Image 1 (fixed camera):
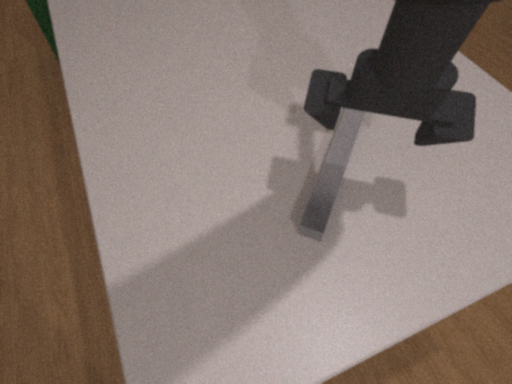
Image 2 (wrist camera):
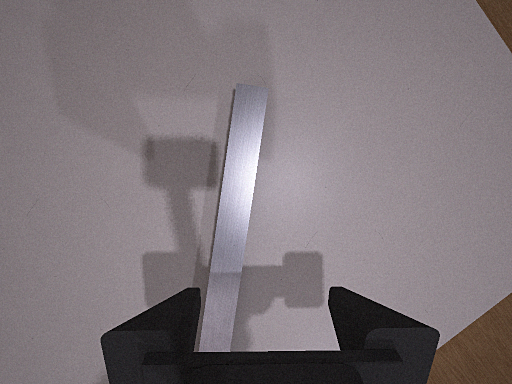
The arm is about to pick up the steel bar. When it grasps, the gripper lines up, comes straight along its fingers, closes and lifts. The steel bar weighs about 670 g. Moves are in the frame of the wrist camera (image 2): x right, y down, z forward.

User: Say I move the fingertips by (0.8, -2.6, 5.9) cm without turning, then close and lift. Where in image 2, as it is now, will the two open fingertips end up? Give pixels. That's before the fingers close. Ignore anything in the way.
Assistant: (226, 232) and (318, 232)

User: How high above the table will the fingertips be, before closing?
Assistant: 0.7 cm

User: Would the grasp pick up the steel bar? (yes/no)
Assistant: no
